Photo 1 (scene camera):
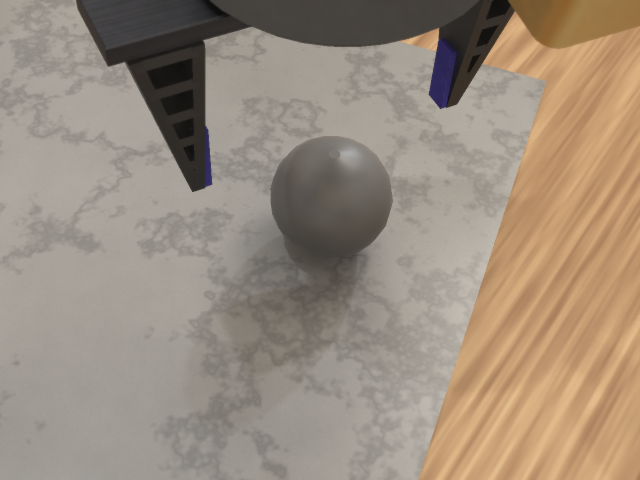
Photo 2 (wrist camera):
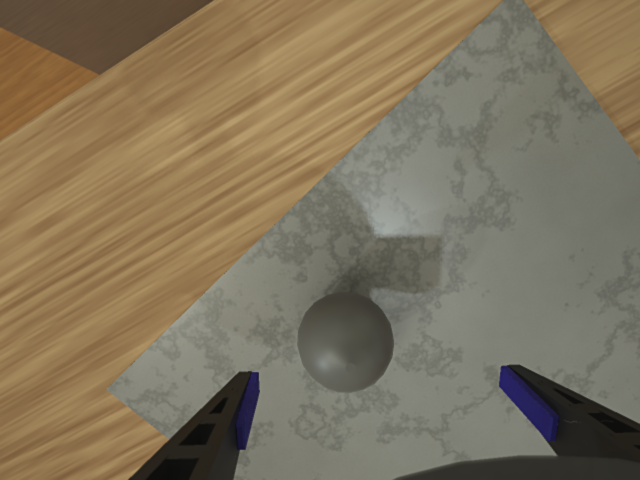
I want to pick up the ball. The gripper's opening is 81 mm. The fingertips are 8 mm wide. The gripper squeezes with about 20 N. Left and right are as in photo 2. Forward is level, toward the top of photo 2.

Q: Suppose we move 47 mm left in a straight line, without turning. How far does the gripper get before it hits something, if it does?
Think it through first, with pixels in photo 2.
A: Path of the gripper's tip: [380, 378] to [241, 380]
Height above the table: 61 mm to 61 mm
Nothing is in the way.
Answer: All the way
